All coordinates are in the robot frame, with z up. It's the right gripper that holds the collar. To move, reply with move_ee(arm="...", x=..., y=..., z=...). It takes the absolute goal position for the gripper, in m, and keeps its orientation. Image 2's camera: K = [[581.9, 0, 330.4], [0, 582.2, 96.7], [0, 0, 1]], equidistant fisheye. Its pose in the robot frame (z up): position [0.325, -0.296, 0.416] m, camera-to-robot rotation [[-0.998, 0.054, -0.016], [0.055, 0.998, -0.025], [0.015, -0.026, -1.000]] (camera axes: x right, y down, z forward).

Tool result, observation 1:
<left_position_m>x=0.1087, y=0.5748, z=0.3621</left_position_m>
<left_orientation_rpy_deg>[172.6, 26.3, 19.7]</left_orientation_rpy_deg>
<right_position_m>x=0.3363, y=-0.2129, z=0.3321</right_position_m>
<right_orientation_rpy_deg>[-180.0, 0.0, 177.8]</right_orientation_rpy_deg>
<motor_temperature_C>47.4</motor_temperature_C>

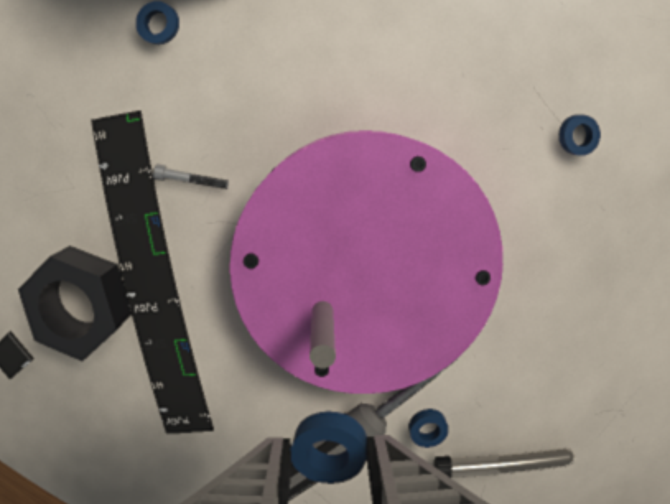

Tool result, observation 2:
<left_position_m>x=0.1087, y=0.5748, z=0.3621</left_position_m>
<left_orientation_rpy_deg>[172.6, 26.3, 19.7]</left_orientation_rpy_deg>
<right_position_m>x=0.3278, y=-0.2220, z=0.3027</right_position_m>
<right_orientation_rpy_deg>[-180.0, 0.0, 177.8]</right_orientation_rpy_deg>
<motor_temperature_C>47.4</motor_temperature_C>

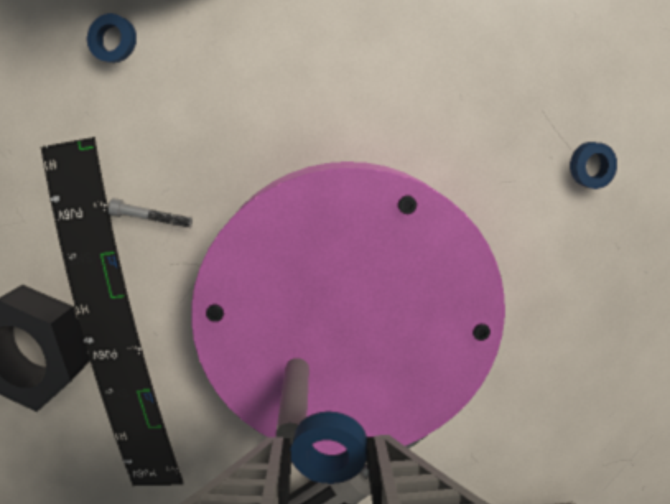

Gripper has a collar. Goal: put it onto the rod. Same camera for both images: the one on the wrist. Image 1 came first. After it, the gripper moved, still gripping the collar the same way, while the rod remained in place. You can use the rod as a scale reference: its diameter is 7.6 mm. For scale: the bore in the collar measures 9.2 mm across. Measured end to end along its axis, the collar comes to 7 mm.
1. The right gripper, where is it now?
x=0.3278, y=-0.2220, z=0.3027
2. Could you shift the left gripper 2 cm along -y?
move_ee(arm="left", x=0.1087, y=0.5548, z=0.3621)
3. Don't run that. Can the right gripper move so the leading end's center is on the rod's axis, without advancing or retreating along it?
move_ee(arm="right", x=0.3379, y=-0.2159, z=0.3027)
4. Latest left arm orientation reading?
[172.6, 26.3, 19.7]
